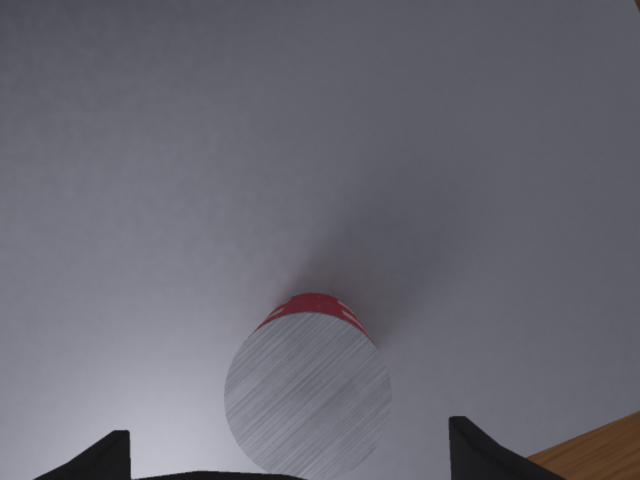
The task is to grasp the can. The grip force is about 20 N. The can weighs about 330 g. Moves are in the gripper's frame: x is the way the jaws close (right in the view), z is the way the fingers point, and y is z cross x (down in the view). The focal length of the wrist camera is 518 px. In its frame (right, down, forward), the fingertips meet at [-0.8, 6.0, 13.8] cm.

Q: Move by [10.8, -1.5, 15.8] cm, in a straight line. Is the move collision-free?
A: No.

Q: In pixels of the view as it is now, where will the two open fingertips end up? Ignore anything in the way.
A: [419, 323] and [567, 317]

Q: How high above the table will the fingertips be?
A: 2.9 cm
